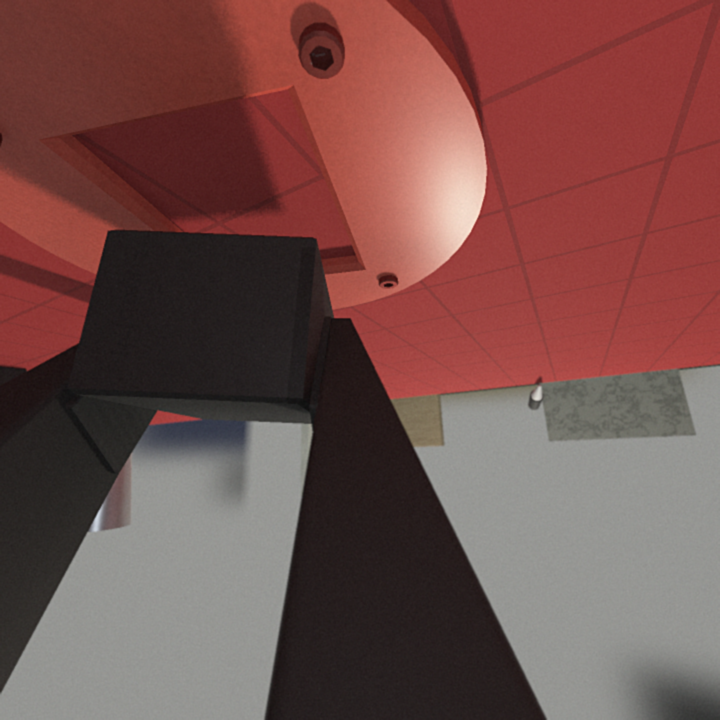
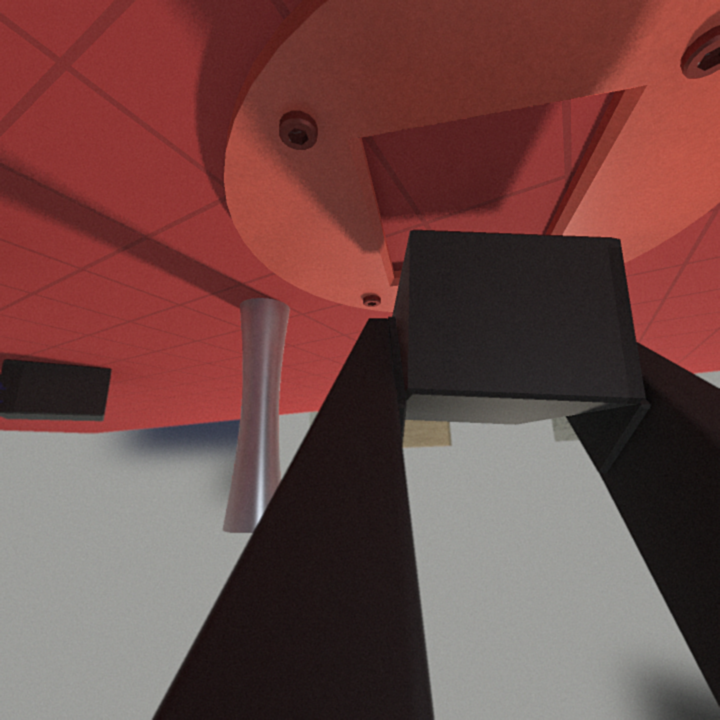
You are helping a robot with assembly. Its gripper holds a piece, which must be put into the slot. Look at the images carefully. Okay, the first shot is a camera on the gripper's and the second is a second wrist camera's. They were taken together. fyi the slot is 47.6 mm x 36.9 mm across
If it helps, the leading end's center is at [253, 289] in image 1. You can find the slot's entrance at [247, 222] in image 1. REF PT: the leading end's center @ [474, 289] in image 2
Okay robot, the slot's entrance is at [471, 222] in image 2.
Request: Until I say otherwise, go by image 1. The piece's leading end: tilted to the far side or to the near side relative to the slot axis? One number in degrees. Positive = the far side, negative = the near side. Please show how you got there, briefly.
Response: Leading end at [253, 289]
20 mm back along its center line: [240, 385]
If it were straight, that would be at [247, 384]
The difference has a component of 0.7 px to the far side
At about 0.96 px/mm, that's 0.7 / 0.96 = 0.7 mm
Its tail end leans asin(0.7 / 20) = 2° that way, so its leading end points to the near side
So: -2
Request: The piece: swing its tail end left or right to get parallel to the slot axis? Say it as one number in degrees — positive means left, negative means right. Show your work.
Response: Leading end at [253, 289]
20 mm back along its center line: [240, 385]
If it were straight, that would be at [247, 384]
The difference has a component of 7.0 px left
At about 5.45 px/mm, that's 7.0 / 5.45 = 1.3 mm
Its tail end leans asin(1.3 / 20) = 4° that way, so its leading end points right
So: -4
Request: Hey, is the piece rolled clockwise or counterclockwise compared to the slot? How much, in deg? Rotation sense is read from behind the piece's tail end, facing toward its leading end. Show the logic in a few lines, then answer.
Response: Across its leading end, its midline runs from [180, 286] to [326, 292]
Matched to the slot, that would run from [188, 292] to [323, 286]
So it's rolled about 11° clockwise
So: Clockwise, 11°
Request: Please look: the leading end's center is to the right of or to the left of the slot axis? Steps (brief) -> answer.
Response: Leading end at [253, 289], slot at [247, 222]
Gap along the axis ≈ 12.6 mm
Pushed straight in, it lands at [256, 236]
Its miss has a component of 10.4 px right
Scale that way ≈ 5.02 px/mm
Offset = 10.4 / 5.02 = 2.1 mm
So: Right
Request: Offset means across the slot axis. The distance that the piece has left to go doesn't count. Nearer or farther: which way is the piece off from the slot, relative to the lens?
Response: Farther
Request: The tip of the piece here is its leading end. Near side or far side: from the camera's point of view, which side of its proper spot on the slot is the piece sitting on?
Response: Far side
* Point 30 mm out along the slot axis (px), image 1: [237, 365]
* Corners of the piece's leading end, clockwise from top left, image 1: [116, 229], [312, 237], [334, 325], [218, 320]
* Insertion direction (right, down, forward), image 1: [-0.03, -0.96, 0.28]
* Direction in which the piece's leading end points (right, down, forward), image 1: [0.04, -0.96, 0.26]
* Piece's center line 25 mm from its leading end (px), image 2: [478, 411]
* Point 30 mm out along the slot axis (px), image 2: [489, 365]
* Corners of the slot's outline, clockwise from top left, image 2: [359, 146], [628, 97], [537, 267], [394, 283]
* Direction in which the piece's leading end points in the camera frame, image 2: [0.04, -0.96, 0.26]
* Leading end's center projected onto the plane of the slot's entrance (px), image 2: [467, 236]
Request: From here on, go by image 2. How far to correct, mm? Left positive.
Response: -1.1 mm
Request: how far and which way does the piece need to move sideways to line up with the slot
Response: 1.1 mm right
